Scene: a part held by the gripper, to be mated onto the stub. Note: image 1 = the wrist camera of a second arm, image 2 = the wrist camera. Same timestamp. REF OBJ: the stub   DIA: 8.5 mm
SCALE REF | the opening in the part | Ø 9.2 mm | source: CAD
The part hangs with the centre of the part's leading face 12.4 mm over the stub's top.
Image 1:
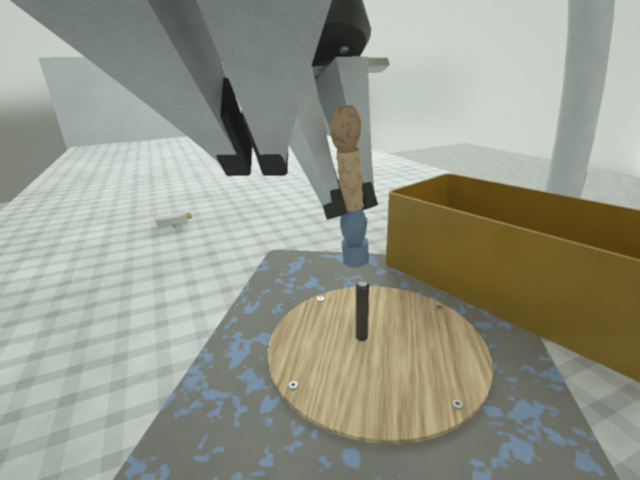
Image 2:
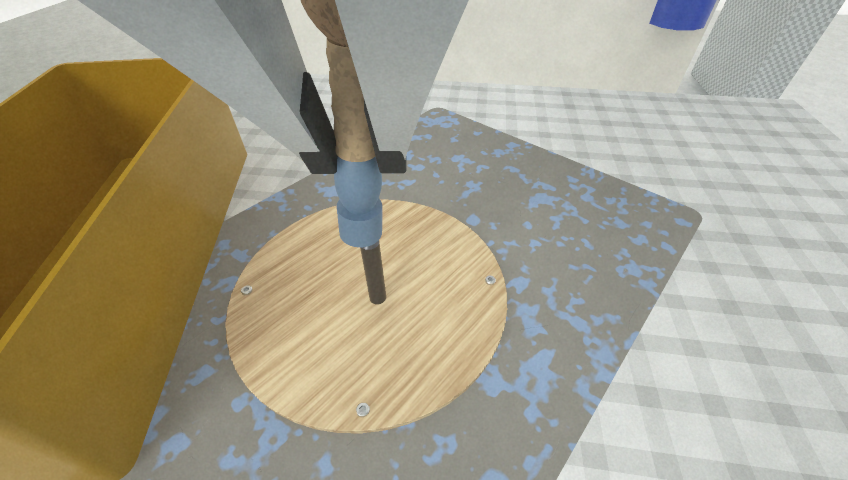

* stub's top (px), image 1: (362, 283)
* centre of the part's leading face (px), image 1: (356, 260)
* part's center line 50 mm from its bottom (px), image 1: (350, 184)
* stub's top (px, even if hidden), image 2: (369, 239)
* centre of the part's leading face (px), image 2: (360, 232)
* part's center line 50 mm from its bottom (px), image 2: (354, 111)
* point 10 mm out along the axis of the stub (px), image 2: (366, 222)
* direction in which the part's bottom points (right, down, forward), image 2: [-0.08, 0.70, 0.71]
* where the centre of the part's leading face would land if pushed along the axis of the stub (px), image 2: (364, 254)
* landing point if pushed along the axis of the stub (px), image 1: (355, 277)
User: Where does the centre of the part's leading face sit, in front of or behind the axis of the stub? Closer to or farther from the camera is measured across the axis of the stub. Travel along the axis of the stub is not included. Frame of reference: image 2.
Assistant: in front
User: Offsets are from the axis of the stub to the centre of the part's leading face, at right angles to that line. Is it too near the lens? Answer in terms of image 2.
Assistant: Yes
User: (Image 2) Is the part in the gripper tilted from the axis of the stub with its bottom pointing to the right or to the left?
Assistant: left
